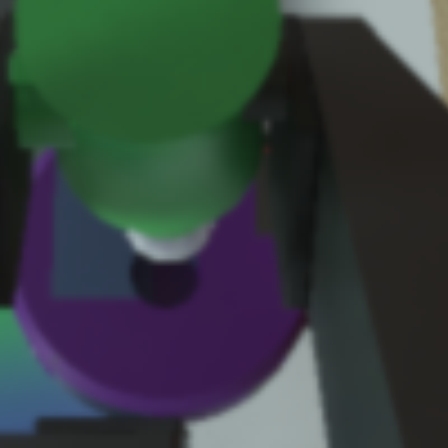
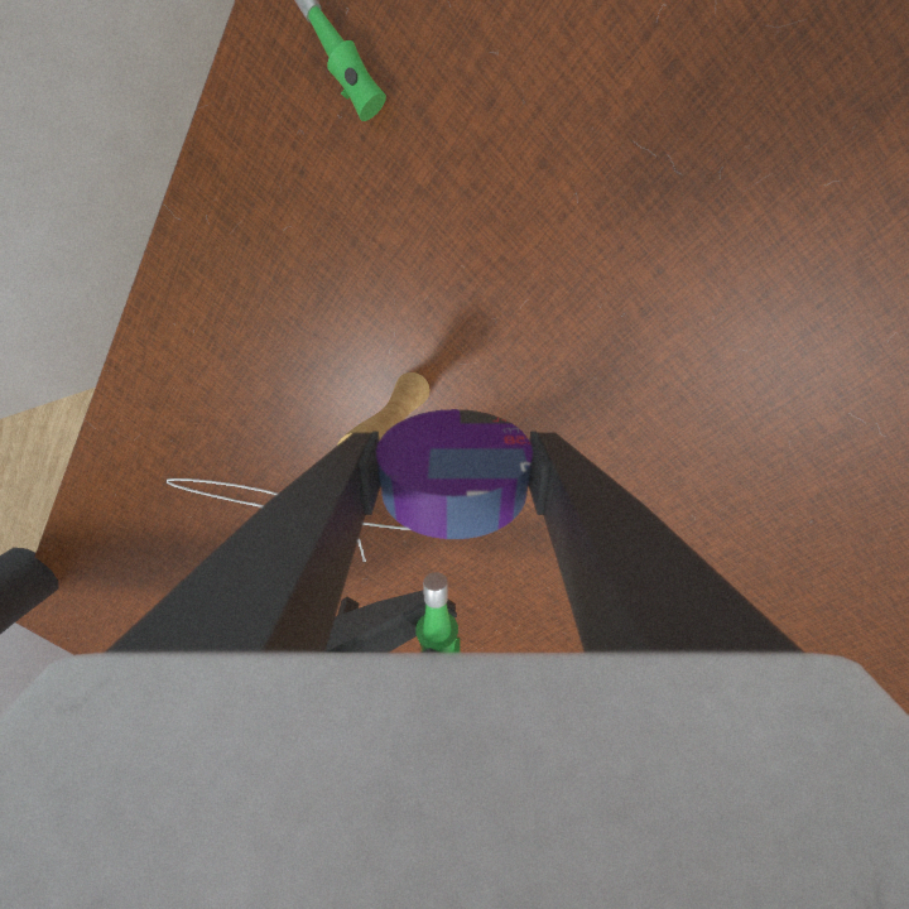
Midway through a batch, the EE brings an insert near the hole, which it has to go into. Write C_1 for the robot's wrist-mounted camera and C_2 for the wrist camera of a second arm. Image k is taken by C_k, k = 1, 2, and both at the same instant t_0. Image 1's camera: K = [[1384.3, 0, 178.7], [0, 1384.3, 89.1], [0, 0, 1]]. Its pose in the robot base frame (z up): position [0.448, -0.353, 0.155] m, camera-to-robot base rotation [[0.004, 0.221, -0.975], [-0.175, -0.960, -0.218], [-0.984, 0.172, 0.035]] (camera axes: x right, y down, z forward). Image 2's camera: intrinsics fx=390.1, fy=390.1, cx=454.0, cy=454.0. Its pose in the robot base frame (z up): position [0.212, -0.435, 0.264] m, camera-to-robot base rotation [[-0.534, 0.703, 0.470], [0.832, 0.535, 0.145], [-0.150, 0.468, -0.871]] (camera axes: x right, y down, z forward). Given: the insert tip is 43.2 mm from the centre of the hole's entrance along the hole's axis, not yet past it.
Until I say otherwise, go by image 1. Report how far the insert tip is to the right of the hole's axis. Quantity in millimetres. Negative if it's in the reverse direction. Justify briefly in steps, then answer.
Tip at (168, 218), hole at (165, 273)
Gap along the axis ≈ 43.2 mm
Pushed straight in, it lands at (164, 299)
Its miss has a component of 1.1 px left
Scale that way ≈ 7.65 px/mm
Offset = 1.1 / 7.65 = 0.1 mm
Final answer: -0.1
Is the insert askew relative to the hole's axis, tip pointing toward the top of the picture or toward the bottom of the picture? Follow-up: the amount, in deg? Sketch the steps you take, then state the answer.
Tip at (168, 218)
50 mm back along its center line: (149, 34)
If it were straight, that would be at (179, 33)
The difference has a component of 1.2 px toward the bottom of the picture
At about 13.89 px/mm, that's 1.2 / 13.89 = 0.1 mm
Its back end leans asin(0.1 / 50) = 0° that way
Final answer: 0°
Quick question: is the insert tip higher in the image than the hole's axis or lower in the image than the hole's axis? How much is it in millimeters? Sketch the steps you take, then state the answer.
Tip at (168, 218), hole at (165, 273)
Gap along the axis ≈ 43.2 mm
Pushed straight in, it lands at (164, 299)
Its miss has a component of 26.5 px toward the bottom of the picture
Scale that way ≈ 7.57 px/mm
Offset = 26.5 / 7.57 = 3.5 mm
Final answer: Lower, 3.5 mm
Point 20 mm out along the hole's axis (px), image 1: (167, 237)
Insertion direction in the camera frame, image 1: [-0.02, 0.33, 0.94]
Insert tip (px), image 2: (435, 581)
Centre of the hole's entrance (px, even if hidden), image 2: (443, 489)
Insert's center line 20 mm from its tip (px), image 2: (436, 615)
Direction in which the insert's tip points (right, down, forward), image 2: [0.00, -0.84, -0.54]
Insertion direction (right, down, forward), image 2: [0.00, -0.82, -0.57]
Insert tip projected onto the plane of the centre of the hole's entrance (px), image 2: (431, 490)
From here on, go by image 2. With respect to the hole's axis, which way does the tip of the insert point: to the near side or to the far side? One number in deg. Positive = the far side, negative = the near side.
+2
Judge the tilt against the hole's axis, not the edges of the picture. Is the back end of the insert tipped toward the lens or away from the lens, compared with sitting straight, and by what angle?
Toward the lens, 2°
